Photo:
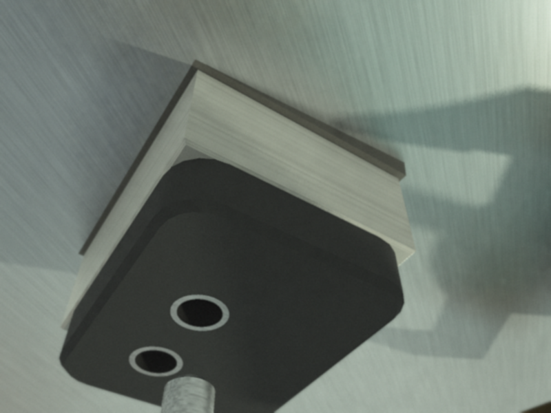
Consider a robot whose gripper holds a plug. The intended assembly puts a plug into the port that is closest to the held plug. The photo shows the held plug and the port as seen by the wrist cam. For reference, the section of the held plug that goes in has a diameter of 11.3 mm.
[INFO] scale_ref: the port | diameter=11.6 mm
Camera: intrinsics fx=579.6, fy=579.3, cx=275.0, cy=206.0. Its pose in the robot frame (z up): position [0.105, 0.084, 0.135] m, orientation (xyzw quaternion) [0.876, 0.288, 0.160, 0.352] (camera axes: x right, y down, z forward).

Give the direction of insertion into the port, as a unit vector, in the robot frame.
[0.09, 0.01, -1.00]
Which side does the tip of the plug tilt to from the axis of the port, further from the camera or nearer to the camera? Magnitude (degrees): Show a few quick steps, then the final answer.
If it were straight, the plug would be seen about 60° from end-on
It's seen about 59° from end-on
Its rear end leans 60 - 59 = 1° nearer to the camera, so its tip points further from the camera
Answer: further, 1°
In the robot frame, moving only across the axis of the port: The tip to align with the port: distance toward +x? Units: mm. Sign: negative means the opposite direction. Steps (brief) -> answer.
Move to the right ≈ 0.1 mm, along [0.87, 0.48, 0.09]
Move further from the camera ≈ 1.1 mm, along [0.48, -0.88, 0.04]
x: 0.1 × 0.87 + 1.1 × 0.48 = 0.6 mm
Answer: 0.6
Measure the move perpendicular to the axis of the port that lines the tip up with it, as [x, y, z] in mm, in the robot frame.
[0.7, -0.9, 0.1]
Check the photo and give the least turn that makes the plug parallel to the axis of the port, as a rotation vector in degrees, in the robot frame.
[0, 0, 0]
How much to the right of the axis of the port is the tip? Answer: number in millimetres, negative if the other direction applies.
-0.1
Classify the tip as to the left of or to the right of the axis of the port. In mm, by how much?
left, 0.1 mm
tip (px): (190, 384)
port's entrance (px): (199, 313)
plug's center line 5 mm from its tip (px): (188, 404)
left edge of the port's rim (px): (176, 310)
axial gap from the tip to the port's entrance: 20.5 mm
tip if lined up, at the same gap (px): (191, 386)
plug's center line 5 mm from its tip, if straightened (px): (188, 404)
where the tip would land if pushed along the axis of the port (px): (199, 310)
